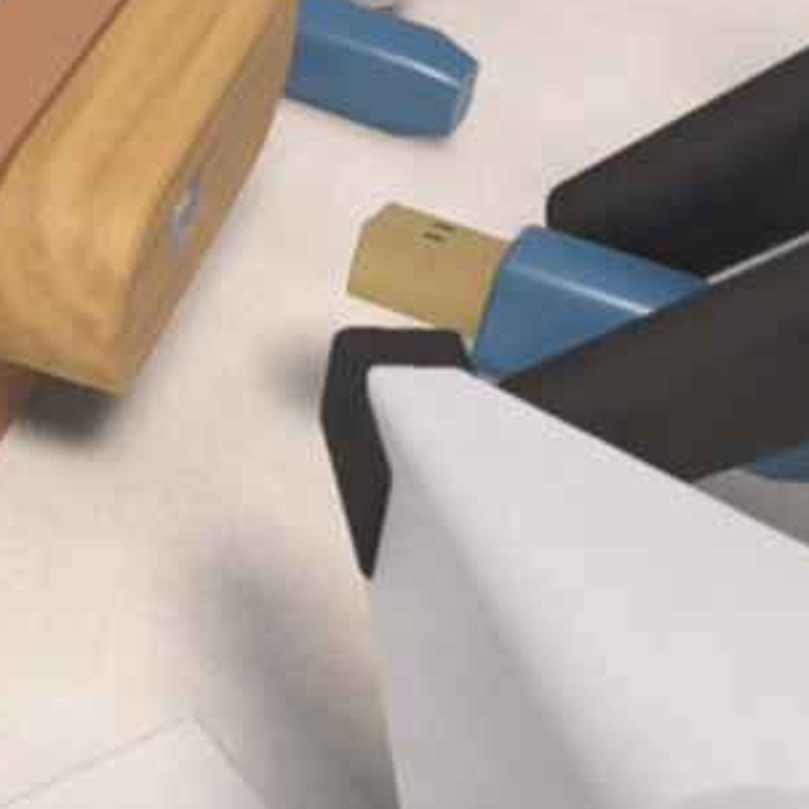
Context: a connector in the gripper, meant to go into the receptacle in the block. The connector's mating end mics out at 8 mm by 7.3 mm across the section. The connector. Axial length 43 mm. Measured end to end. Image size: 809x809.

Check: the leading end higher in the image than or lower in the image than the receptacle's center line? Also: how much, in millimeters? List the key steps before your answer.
Leading end at (365, 248), receptacle at (186, 215)
Gap along the axis ≈ 16.9 mm
Pushed straight in, it lands at (183, 198)
Its miss has a component of 15.0 px up in the image
Scale that way ≈ 10.85 px/mm
Offset = 15.0 / 10.85 = 1.4 mm
Final answer: higher, 1.4 mm
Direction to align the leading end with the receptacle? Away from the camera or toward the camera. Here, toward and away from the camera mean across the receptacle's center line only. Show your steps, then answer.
Leading end at (365, 248), receptacle at (186, 215)
Gap along the axis ≈ 16.9 mm
Pushed straight in, it lands at (183, 198)
Its miss has a component of 6.8 px toward the camera
Scale that way ≈ 2.14 px/mm
Offset = 6.8 / 2.14 = 3.2 mm
Final answer: away
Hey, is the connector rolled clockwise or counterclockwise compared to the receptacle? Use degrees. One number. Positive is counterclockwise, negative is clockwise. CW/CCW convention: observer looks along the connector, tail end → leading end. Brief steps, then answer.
Across its leading end, its midline runs from (354, 285) to (376, 210)
Matched to the receptacle, that would run from (358, 280) to (372, 215)
So it's rolled about 18° clockwise
Final answer: -18
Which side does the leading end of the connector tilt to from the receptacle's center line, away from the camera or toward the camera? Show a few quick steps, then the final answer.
If it were straight, the connector would be seen about 84° from end-on
It's seen about 79° from end-on
Its tail end leans 84 - 79 = 5° toward the camera, so its leading end points away from the camera
Final answer: away
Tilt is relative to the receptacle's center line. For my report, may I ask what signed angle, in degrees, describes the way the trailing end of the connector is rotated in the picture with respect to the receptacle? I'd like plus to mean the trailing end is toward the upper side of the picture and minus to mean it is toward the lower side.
-4°
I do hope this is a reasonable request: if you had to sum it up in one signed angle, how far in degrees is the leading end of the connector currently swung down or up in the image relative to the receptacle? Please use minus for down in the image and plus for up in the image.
+4°
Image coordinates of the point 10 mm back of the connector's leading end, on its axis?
(475, 287)
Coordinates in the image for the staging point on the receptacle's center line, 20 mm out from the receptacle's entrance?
(398, 273)
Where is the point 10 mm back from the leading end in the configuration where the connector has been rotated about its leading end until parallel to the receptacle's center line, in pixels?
(478, 279)
